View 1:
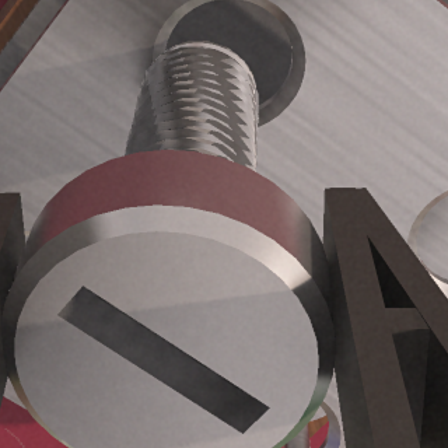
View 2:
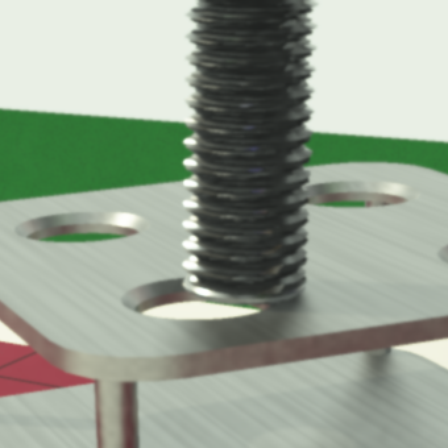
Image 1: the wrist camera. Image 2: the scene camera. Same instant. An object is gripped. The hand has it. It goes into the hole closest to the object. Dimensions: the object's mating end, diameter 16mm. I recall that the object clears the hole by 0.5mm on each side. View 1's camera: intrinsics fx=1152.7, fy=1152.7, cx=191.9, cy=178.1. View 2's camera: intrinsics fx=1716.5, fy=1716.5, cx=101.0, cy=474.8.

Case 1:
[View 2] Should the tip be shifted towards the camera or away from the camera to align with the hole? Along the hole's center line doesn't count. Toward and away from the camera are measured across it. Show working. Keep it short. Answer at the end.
View 2: tip at (244, 288), hole at (201, 296)
View 1: tip at (199, 93), hole at (228, 63)
Let g be the gap along the axis, d the offset away from view 2's camera, and s the offset to the right in view 2
s ≈ 5.4 mm
In view 2 it looks 0.9 mm out along the axis: 0.97 g + 0.26 d = 0.9
In view 1 it looks 3.9 mm out along the axis: 0.38 g + 0.82 d + 0.42 s = 3.9
Solving: g = 0.5 mm, d = 1.8 mm
Final answer: Towards
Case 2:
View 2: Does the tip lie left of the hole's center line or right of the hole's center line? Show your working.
Tip at (244, 288), hole at (201, 296)
Gap along the axis ≈ 0.4 mm
Pushed straight in, it lands at (244, 292)
Its miss has a component of 42.7 px right
Scale that way ≈ 7.94 px/mm
Offset = 42.7 / 7.94 = 5.4 mm
Final answer: Right
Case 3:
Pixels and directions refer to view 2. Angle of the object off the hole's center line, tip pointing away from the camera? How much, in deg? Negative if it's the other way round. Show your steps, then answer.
If it were straight, the object would be seen about 75° from end-on
It's seen about 74° from end-on
Its rear end leans 75 - 74 = 1° towards the camera, so its tip points away from the camera
Final answer: 1
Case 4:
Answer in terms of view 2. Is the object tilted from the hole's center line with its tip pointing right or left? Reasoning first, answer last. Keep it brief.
Tip at (244, 288)
30 mm back along its center line: (250, 46)
If it were straight, that would be at (241, 46)
The difference has a component of 9.2 px right
At about 8.36 px/mm, that's 9.2 / 8.36 = 1.1 mm
Its rear end leans asin(1.1 / 30) = 2° that way, so its tip points left
Final answer: Left
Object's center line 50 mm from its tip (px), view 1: (172, 307)
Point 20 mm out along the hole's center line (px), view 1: (230, 129)
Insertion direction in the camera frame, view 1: [0.02, -0.47, 0.88]
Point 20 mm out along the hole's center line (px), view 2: (198, 137)
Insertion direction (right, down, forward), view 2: [0.04, 0.93, 0.36]
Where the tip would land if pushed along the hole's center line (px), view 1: (199, 92)
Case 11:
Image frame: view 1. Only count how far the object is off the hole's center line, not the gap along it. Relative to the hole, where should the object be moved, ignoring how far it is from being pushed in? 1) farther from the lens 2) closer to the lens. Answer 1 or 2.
2
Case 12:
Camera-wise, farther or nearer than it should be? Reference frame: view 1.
Farther
